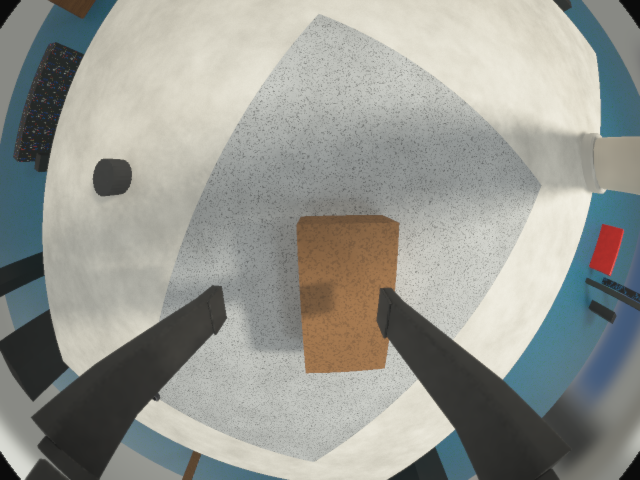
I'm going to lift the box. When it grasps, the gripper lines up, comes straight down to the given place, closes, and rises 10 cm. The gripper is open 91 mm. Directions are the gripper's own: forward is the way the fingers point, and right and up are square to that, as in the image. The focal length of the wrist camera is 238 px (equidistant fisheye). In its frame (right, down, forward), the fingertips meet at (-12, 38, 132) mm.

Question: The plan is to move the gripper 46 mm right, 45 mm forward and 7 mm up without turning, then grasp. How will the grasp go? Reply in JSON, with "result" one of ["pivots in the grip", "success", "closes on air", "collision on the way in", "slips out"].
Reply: {"result": "collision on the way in"}

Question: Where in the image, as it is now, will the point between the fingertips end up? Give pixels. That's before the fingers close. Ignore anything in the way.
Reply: (364, 268)
